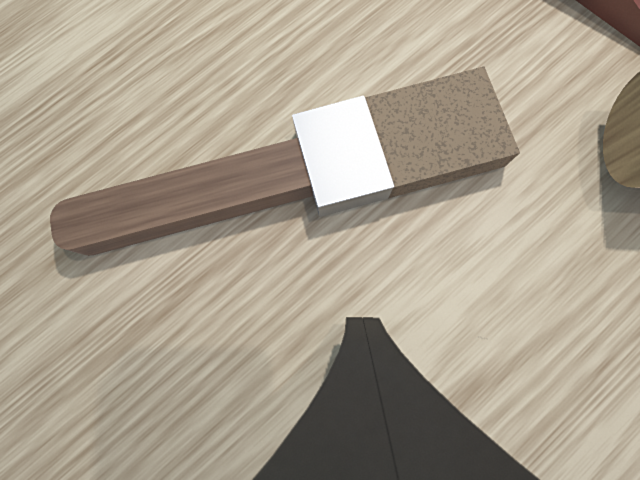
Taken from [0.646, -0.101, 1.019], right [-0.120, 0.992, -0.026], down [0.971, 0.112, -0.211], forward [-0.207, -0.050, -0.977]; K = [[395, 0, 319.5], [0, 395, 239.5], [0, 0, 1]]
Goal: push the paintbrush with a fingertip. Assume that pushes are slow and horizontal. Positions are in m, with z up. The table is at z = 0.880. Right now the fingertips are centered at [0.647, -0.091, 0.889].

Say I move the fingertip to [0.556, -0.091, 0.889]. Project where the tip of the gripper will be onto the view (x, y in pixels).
[383, 81]

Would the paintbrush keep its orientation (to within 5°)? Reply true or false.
false

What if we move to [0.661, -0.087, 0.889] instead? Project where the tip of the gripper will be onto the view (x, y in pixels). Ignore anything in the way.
[367, 379]

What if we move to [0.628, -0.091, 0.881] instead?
[365, 276]

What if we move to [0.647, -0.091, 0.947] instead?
[387, 343]
